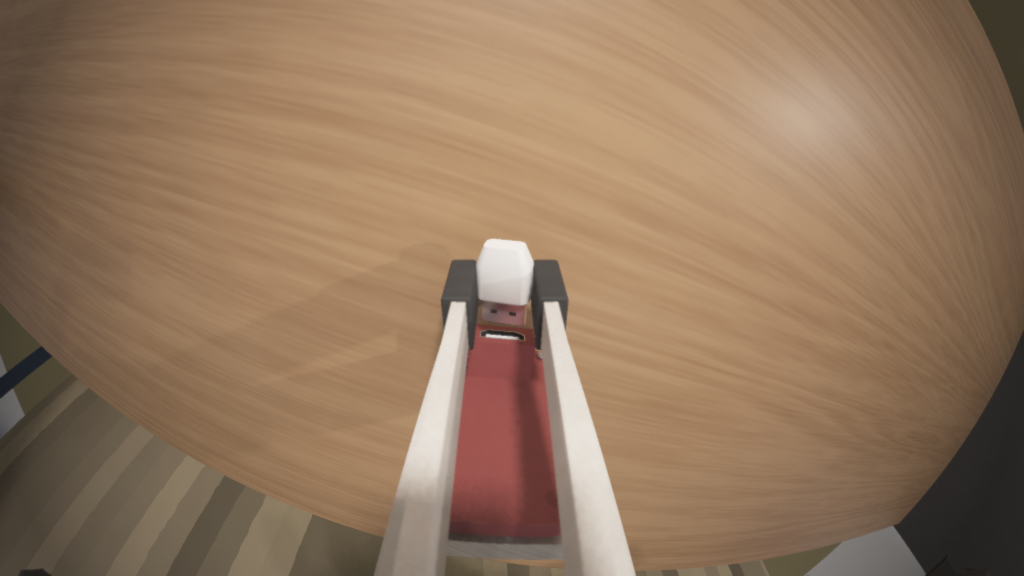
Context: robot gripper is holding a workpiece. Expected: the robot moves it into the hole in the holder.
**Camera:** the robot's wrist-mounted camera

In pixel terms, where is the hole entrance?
(502, 334)

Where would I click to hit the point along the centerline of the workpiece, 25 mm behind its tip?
(504, 250)

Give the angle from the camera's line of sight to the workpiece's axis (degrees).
56°

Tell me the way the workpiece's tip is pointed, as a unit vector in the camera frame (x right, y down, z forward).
[0.00, 0.87, 0.49]

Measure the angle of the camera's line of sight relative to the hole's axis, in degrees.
61°

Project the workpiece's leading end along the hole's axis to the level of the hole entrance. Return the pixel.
(502, 337)

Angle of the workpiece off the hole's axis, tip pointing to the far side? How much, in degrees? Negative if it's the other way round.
8

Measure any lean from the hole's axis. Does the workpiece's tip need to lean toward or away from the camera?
It needs to lean toward the camera.

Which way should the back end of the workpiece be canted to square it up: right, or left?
It should be canted right.

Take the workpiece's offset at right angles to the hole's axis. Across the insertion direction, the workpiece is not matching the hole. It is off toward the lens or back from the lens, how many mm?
Toward the lens, 1.6 mm.

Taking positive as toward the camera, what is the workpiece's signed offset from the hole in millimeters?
+1.6 mm

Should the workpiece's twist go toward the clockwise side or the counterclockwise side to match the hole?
counterclockwise

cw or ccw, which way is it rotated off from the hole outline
cw
